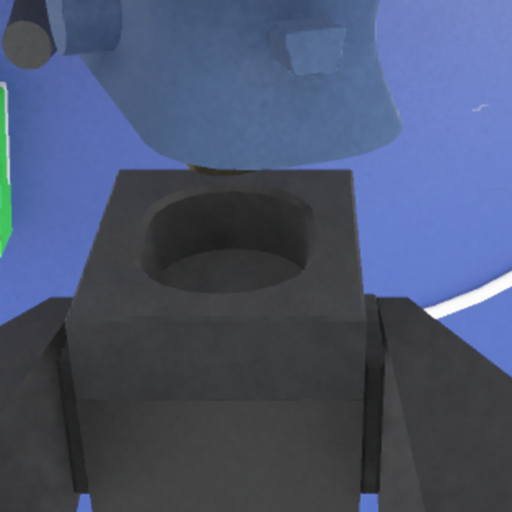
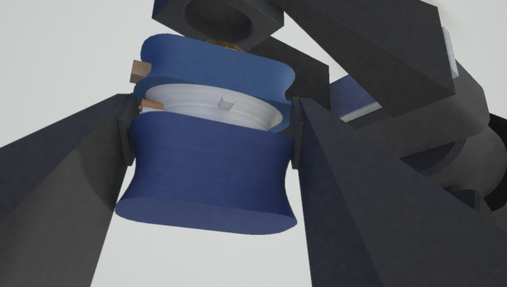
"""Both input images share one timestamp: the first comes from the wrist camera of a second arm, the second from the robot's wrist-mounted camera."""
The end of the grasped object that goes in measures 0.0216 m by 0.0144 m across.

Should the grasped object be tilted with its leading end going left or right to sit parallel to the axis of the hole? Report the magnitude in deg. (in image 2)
left, 1°
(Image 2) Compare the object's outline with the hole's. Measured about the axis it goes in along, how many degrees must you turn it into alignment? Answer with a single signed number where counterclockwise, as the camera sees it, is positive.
-22 degrees
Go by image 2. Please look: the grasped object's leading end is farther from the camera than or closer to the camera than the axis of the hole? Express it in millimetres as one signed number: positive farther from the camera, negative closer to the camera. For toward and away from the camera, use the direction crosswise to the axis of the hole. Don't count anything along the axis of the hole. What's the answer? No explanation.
1
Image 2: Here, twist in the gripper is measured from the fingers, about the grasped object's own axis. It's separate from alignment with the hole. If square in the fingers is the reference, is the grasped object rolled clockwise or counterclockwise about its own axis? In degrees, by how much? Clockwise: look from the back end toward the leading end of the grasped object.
clockwise, 19°
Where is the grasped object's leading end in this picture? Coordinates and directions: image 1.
(219, 153)
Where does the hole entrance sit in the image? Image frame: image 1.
(226, 233)
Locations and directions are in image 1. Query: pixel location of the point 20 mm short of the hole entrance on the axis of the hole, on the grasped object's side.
(218, 42)
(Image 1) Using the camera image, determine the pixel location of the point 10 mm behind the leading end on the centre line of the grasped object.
(215, 51)
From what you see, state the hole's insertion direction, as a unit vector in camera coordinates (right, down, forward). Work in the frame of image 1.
[0.00, 0.83, 0.56]
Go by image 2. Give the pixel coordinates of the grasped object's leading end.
(221, 49)
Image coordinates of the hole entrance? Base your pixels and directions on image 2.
(218, 23)
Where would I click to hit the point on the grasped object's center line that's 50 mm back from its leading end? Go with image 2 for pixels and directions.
(210, 193)
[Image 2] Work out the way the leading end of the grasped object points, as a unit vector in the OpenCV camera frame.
[0.03, -0.90, 0.43]
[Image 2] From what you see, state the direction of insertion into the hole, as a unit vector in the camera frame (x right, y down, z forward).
[0.01, -0.91, 0.42]
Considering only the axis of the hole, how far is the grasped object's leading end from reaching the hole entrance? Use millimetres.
10 mm
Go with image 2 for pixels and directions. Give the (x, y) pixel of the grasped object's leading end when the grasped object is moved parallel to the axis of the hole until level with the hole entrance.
(222, 26)
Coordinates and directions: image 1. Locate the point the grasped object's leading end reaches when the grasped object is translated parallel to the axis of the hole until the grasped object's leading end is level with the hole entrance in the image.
(224, 242)
